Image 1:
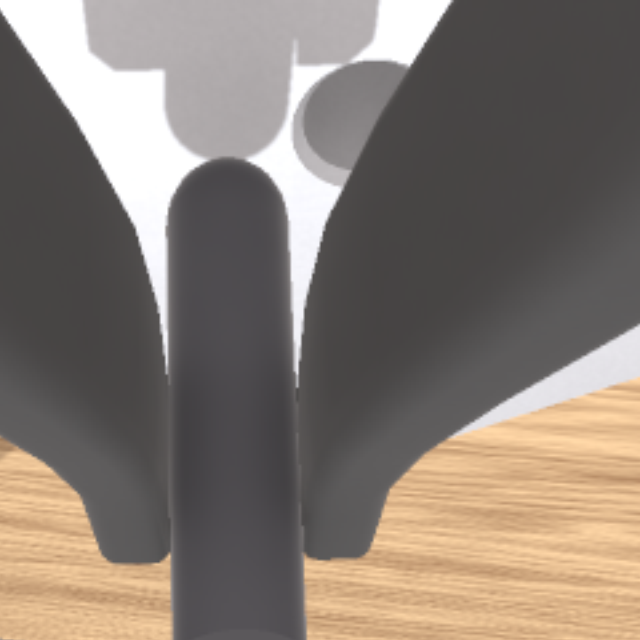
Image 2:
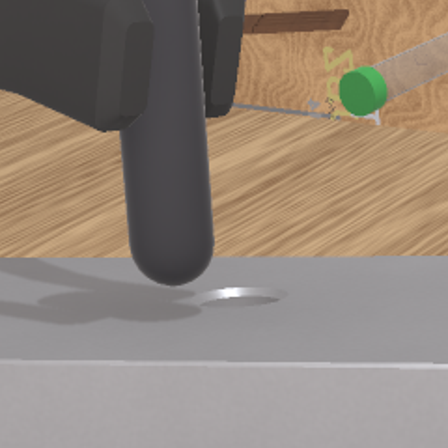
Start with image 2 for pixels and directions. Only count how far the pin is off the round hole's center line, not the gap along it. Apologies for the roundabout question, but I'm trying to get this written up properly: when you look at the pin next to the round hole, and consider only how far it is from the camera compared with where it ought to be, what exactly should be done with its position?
Move it farther from the camera
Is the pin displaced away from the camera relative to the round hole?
No
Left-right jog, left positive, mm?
-9 mm
